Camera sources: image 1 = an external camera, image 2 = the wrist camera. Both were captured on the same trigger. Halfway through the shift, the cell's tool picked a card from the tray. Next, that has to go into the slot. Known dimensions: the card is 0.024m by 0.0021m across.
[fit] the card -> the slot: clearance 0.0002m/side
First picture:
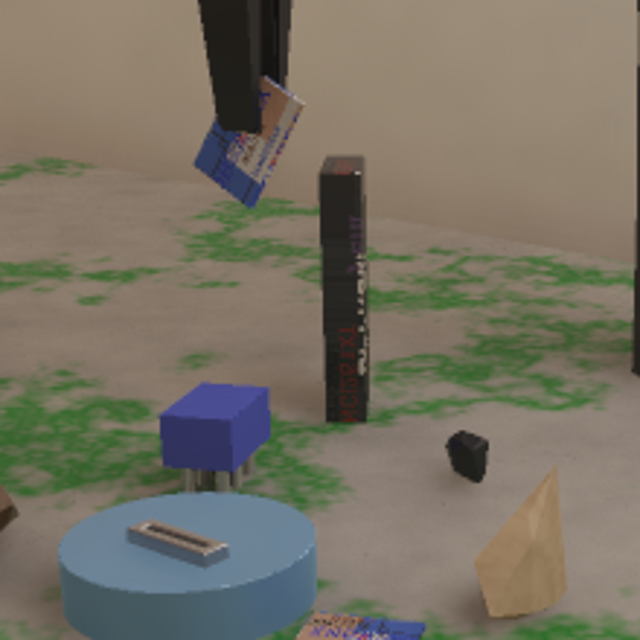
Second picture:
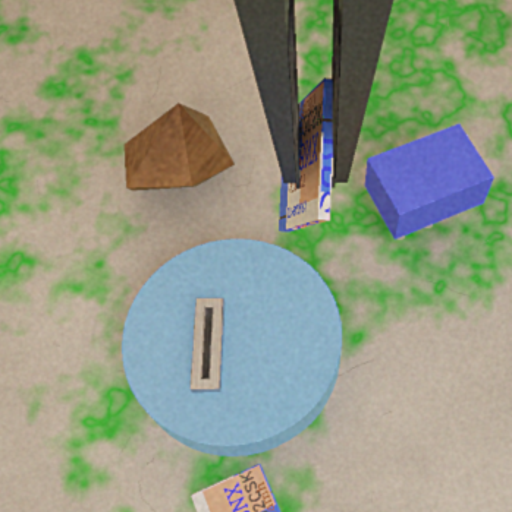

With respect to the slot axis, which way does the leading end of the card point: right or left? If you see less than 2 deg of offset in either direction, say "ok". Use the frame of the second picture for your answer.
Left
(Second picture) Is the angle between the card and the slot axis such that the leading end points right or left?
Left
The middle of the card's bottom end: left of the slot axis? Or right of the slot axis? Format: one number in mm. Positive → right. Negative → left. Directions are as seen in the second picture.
29
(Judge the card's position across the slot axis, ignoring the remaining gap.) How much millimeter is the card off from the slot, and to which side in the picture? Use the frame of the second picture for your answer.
29 mm to the right
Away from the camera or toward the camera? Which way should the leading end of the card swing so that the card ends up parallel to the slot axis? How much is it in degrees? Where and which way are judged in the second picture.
27 deg toward
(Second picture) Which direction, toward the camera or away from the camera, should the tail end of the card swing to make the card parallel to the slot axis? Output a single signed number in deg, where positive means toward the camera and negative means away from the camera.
-27
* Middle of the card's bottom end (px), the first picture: x=222, y=186
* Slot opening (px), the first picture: x=176, y=535
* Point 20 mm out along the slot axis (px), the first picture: x=171, y=468
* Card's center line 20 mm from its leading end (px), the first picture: x=253, y=121
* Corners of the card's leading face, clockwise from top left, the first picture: x=192, y=164, x=197, y=165, x=253, y=209, x=248, y=208
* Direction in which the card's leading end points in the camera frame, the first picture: [-0.47, 0.82, 0.32]
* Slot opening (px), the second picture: x=207, y=341
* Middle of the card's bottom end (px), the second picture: x=285, y=175
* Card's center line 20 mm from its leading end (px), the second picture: x=309, y=160
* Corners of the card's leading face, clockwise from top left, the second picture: x=283, y=118, x=293, y=119, x=288, y=232, x=278, y=231
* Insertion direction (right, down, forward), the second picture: [-0.02, 0.42, 0.91]
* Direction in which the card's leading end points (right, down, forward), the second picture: [-0.28, 0.01, 0.96]
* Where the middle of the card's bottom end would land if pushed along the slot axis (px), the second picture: x=297, y=328
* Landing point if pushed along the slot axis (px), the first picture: x=239, y=500
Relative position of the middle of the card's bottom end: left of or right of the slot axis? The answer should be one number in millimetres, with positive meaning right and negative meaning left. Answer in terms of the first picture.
18
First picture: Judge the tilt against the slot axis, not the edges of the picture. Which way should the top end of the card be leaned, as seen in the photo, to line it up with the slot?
Left
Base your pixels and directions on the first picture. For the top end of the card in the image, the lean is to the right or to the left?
right
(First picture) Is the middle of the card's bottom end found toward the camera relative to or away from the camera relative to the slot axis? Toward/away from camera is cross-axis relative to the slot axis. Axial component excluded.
Away
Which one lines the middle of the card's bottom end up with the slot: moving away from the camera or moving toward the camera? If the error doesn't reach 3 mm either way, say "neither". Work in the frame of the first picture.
Toward
